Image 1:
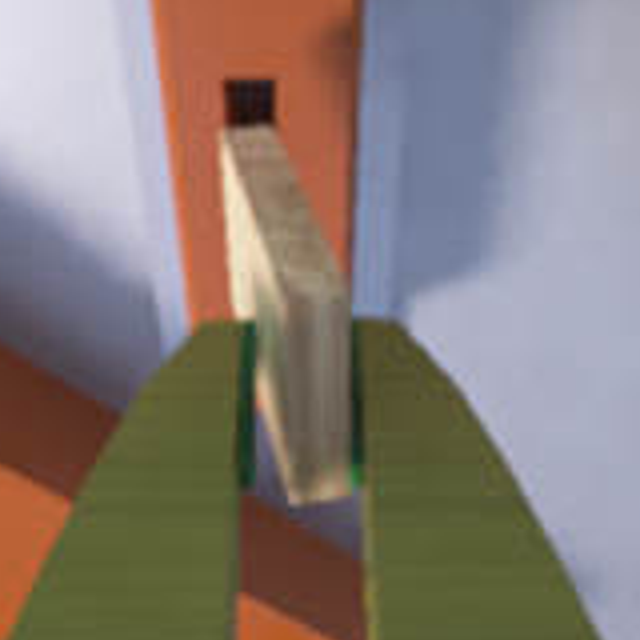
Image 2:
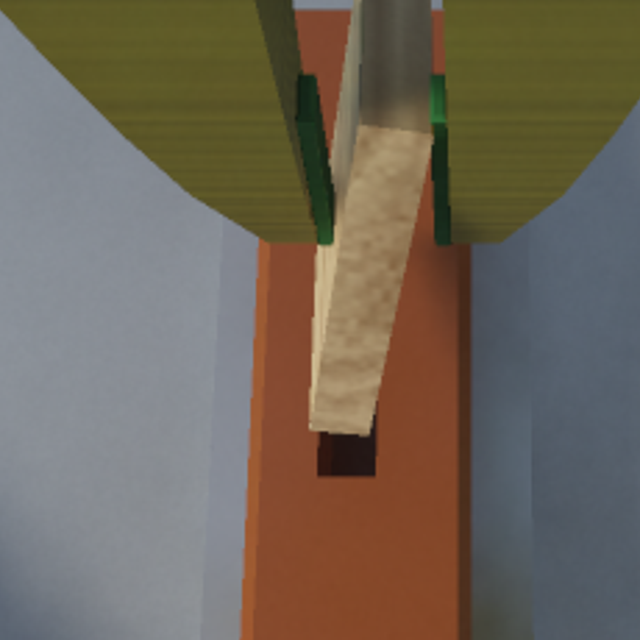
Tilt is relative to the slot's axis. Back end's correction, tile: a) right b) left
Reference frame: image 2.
b
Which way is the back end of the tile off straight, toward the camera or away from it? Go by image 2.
Away from the camera, by 11.8°.
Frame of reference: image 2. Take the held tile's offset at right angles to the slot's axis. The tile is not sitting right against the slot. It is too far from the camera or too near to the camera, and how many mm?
Too near to the camera, by 1.1 mm.
